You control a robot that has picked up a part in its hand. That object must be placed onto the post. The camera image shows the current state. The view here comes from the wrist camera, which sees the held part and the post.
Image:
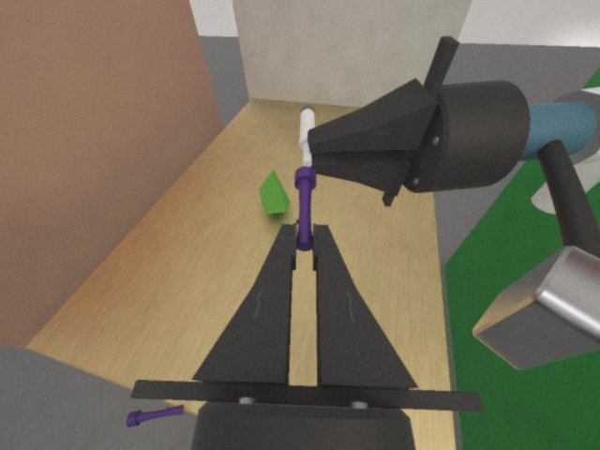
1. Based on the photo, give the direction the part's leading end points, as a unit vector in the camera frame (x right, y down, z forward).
[0.03, -0.80, 0.60]
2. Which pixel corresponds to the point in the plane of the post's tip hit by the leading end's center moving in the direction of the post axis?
(305, 164)
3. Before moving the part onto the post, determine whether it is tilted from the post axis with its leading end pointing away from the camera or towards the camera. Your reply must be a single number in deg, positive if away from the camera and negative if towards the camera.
0
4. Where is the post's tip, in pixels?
(307, 164)
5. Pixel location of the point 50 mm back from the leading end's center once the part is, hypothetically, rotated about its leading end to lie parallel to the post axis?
(304, 235)
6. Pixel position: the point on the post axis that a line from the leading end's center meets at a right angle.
(307, 174)
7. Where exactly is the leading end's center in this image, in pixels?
(305, 174)
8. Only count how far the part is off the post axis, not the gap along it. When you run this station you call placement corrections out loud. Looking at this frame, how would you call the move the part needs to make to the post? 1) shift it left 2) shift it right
2
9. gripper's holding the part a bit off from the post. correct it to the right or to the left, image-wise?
to the right
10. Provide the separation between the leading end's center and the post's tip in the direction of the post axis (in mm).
10.4 mm
